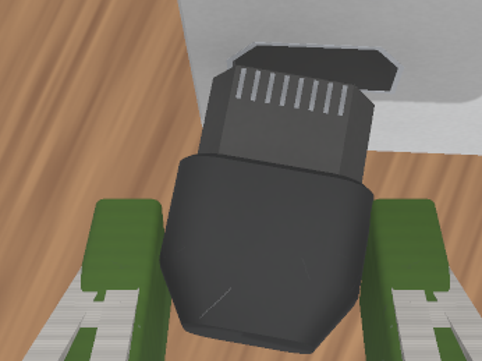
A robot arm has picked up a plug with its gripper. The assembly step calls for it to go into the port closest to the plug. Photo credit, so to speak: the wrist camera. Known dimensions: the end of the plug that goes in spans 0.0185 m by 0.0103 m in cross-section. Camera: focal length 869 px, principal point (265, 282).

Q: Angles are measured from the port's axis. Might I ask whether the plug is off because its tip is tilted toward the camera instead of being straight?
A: No
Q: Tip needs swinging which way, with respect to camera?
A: Toward the camera.
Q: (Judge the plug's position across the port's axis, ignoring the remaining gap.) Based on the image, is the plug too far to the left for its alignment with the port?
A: Yes
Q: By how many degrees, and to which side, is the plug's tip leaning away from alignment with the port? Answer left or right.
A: 8 degrees, right
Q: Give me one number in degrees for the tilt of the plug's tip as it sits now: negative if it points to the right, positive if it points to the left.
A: -8°
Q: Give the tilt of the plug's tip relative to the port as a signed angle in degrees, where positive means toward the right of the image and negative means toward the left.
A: +8°
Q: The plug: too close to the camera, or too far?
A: Too close
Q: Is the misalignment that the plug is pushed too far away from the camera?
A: No
